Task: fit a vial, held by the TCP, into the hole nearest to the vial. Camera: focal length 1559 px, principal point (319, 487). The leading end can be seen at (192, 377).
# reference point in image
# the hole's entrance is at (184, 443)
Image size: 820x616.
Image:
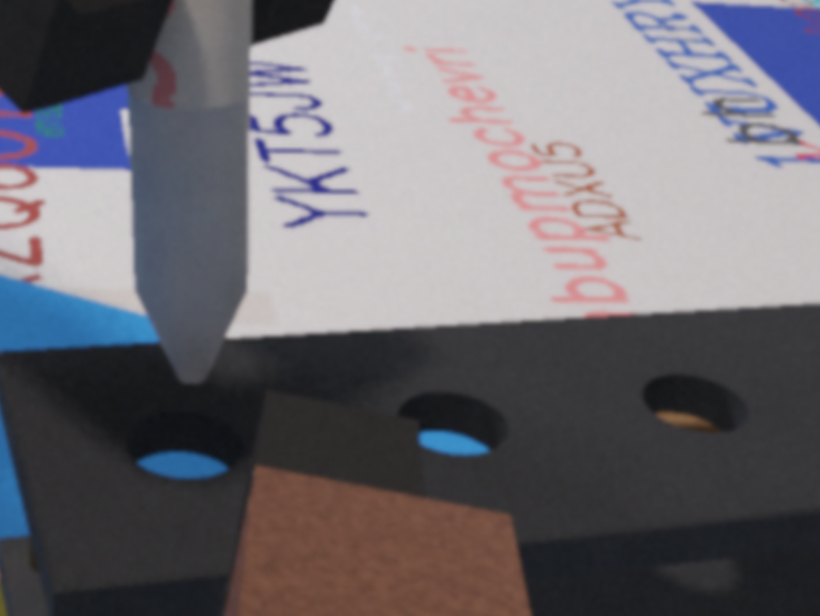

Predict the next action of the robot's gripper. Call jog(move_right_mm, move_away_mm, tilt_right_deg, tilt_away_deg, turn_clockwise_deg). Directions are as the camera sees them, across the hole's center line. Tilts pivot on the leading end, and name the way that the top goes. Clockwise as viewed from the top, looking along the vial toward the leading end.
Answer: jog(-0.4, 1.0, 4, -3, 0)
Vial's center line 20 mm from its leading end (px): (190, 186)
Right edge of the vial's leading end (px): (206, 377)
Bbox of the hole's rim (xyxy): [124, 410, 243, 478]
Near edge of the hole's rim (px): (181, 477)
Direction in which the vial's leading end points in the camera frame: [-0.03, 0.84, 0.54]
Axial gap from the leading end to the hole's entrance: 8.7 mm
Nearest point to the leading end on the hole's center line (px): (189, 371)
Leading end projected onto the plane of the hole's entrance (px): (187, 449)
